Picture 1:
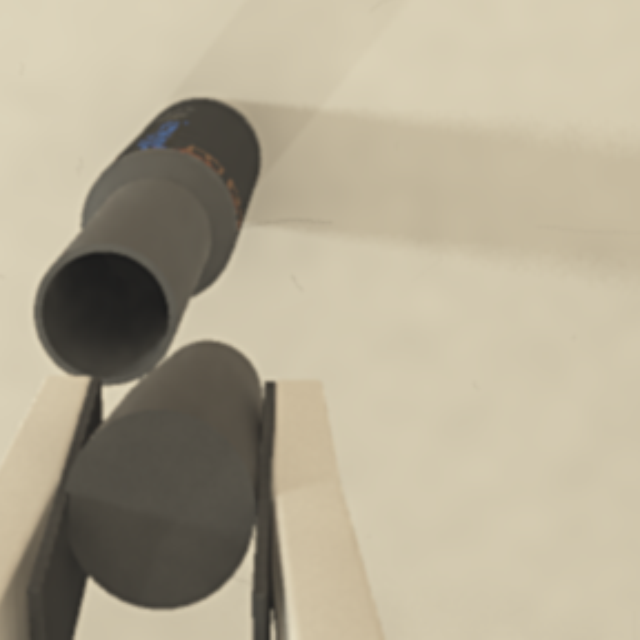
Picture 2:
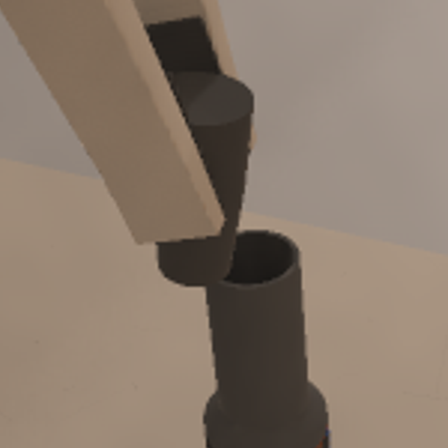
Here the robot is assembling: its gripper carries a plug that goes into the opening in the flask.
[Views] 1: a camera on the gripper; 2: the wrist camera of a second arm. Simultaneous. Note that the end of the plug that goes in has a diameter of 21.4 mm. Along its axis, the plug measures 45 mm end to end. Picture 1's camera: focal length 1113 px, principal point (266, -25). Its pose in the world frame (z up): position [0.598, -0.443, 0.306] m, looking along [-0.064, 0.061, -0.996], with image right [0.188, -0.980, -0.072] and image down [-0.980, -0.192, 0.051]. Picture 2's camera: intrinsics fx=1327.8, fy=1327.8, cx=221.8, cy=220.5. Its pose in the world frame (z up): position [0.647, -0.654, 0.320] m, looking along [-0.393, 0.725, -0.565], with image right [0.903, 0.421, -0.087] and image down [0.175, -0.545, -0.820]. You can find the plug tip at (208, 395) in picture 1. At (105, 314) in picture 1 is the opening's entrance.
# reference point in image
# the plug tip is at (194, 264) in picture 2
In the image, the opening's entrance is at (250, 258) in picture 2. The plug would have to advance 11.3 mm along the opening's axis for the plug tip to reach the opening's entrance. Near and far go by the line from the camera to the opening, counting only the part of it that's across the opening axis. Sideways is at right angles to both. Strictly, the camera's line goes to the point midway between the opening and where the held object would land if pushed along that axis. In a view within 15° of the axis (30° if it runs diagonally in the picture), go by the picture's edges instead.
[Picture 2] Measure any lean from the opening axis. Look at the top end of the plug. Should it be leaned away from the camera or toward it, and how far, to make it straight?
Away from the camera, 2 degrees
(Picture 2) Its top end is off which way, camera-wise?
Toward the camera.
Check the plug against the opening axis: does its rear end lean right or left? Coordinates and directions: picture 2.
Right
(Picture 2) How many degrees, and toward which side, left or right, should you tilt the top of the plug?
8 degrees, left
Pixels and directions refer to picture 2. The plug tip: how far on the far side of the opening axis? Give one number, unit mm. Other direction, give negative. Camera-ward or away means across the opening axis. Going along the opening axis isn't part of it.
-15.4
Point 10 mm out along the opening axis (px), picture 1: (91, 337)
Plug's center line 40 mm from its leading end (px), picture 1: (166, 491)
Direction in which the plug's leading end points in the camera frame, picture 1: [0.07, 0.09, 0.99]
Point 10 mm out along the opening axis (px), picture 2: (247, 225)
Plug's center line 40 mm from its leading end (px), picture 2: (200, 119)
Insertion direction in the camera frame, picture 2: [0.09, 0.82, 0.57]
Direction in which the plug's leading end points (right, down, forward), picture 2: [-0.05, 0.81, 0.59]
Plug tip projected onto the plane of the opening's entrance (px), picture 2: (199, 301)
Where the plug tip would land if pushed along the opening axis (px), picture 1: (216, 366)
